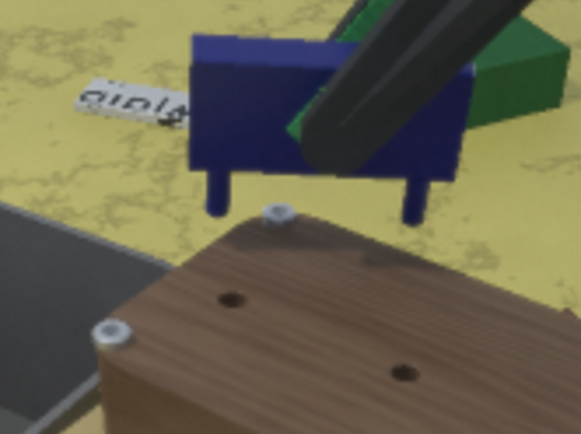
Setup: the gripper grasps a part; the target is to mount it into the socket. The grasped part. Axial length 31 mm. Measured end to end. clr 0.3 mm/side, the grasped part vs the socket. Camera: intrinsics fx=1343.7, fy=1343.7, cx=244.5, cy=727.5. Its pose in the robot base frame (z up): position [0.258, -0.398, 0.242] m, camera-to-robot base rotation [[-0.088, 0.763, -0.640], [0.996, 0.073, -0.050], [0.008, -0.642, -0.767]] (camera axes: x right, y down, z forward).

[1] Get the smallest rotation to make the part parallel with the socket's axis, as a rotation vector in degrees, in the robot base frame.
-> [3, -2, 0]
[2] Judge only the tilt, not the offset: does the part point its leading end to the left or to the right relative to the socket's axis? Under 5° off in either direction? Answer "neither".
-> neither
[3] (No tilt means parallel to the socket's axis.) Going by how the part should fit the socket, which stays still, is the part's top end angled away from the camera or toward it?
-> The top end is angled 3 degrees toward the camera.
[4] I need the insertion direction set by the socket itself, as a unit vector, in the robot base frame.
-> [0.00, 0.00, -1.00]
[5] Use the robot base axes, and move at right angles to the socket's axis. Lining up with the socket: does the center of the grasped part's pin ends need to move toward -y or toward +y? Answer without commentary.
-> +y
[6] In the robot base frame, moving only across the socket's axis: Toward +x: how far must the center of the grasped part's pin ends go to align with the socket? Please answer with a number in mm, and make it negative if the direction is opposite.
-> +31
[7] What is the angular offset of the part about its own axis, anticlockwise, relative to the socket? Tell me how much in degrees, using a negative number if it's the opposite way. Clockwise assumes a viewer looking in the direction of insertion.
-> +37
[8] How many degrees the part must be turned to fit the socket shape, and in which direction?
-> 37° clockwise
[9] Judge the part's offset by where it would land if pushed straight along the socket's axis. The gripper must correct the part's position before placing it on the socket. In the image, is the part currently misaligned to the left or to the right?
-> To the left
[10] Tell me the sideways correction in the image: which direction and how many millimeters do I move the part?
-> Right, 1 mm
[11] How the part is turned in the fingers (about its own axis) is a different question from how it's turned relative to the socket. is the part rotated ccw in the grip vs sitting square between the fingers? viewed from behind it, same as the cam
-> yes
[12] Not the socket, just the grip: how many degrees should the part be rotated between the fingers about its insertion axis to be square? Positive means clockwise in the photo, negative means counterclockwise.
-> 3°
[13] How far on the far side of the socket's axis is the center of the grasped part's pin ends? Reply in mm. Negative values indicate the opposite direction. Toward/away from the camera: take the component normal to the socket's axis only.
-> +32
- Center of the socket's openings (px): (316, 334)
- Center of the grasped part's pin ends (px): (314, 218)
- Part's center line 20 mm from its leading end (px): (325, 114)
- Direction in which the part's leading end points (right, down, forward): [-0.06, 0.60, 0.80]
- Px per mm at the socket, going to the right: 5.7
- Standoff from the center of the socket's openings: 4 mm
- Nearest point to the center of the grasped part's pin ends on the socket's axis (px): (317, 314)
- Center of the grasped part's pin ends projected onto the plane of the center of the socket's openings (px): (313, 238)
